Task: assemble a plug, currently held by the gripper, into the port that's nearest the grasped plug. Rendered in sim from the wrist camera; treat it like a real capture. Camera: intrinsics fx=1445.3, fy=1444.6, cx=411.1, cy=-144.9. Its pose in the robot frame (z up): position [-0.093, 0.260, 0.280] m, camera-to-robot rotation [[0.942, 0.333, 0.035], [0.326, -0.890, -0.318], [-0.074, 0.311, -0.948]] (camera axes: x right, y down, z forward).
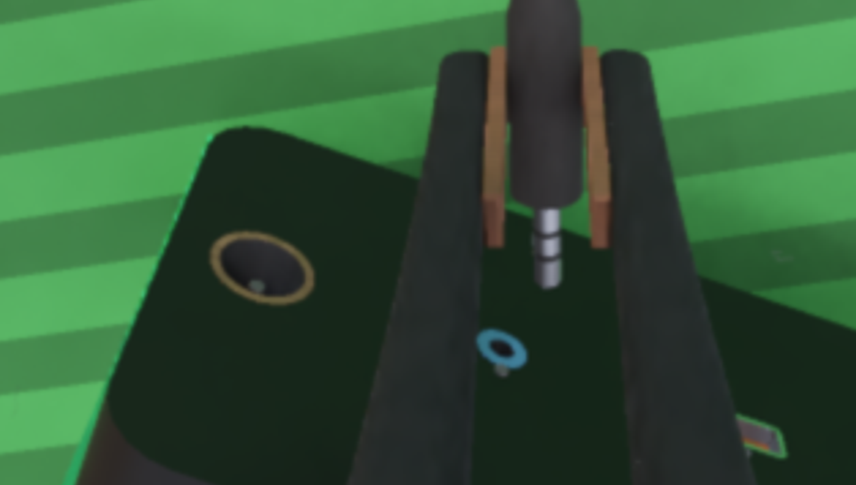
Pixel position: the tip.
(547, 281)
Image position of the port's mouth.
(501, 348)
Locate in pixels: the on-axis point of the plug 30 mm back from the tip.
(544, 78)
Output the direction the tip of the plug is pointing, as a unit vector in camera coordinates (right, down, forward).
[0.04, 0.94, 0.34]
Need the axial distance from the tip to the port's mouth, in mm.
16.8 mm
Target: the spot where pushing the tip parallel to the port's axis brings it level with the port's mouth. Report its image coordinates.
(503, 381)
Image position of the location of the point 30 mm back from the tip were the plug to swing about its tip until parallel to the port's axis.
(633, 89)
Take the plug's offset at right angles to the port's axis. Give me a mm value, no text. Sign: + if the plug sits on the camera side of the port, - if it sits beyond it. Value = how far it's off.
6.4
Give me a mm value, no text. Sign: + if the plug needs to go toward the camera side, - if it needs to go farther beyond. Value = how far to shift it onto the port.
-6.4
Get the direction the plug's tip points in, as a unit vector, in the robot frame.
[0.37, -0.93, -0.03]
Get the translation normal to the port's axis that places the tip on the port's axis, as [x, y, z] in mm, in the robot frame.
[-0.3, 0.0, -6.7]
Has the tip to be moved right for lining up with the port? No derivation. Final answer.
no
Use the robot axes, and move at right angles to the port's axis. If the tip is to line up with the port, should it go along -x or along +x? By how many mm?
-x, 0.3 mm
